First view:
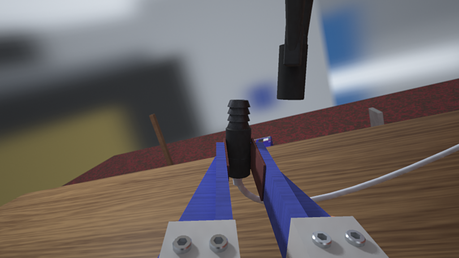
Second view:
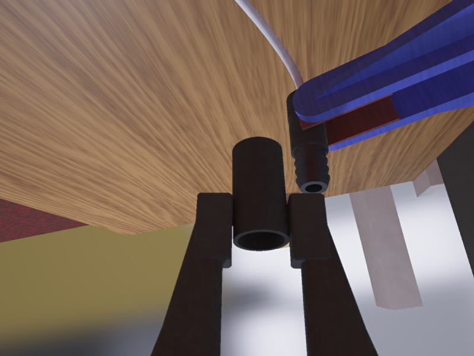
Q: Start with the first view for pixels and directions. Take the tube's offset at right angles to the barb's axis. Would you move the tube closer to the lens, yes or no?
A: Yes
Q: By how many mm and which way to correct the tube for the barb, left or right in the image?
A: 27.2 mm left
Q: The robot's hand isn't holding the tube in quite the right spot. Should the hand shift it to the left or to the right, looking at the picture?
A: It should shift it to the left.
